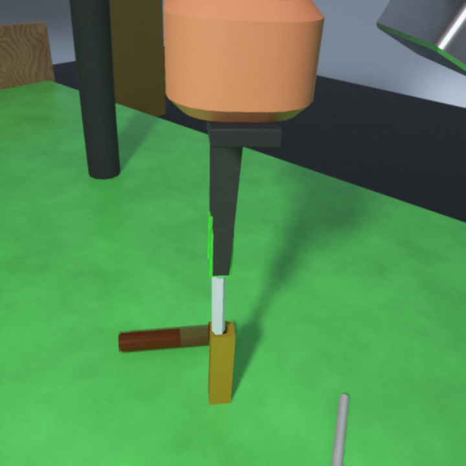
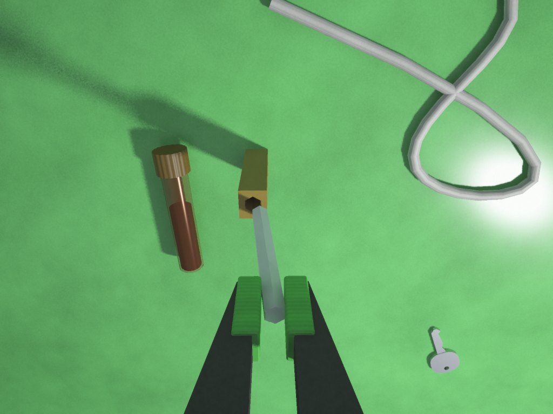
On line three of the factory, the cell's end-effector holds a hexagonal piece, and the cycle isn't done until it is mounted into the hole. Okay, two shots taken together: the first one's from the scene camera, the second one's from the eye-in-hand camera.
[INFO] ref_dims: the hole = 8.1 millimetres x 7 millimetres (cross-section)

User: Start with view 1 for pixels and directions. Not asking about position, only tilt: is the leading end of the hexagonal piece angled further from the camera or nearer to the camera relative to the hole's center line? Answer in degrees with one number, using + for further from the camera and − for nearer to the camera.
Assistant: 6
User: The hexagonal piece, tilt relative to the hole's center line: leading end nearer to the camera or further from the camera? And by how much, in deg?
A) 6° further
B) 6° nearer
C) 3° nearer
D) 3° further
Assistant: A
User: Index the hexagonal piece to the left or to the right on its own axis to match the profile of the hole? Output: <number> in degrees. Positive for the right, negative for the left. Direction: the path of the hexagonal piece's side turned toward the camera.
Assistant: 0
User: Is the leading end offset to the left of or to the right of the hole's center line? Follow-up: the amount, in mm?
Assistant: Left, 2.5 mm
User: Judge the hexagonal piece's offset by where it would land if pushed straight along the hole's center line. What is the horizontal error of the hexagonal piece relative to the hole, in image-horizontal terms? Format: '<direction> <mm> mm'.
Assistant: left 2.5 mm
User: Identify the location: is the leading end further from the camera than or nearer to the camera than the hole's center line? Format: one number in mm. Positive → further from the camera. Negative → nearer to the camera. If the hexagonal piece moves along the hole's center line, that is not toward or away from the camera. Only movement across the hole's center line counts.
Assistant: -3.5
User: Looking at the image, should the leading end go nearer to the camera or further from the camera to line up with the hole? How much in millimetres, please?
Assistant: Further, 3.5 mm
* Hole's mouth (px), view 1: [222, 329]
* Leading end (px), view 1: [218, 330]
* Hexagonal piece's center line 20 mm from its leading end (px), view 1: [218, 307]
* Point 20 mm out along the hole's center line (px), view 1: [223, 304]
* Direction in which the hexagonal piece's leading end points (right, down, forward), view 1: [-0.02, 0.79, 0.61]
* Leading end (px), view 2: [259, 212]
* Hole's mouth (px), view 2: [252, 204]
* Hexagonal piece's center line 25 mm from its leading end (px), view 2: [264, 242]
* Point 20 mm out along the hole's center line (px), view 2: [250, 225]
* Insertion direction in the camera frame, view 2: [-0.01, -0.44, 0.90]
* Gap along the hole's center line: 2.4 mm
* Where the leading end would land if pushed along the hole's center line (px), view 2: [259, 210]
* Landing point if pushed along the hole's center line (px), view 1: [218, 333]
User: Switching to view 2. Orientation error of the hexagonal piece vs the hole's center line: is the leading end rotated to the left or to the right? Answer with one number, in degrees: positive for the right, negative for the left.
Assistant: -6
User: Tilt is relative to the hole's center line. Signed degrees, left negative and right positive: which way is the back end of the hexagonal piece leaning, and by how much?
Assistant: +6°
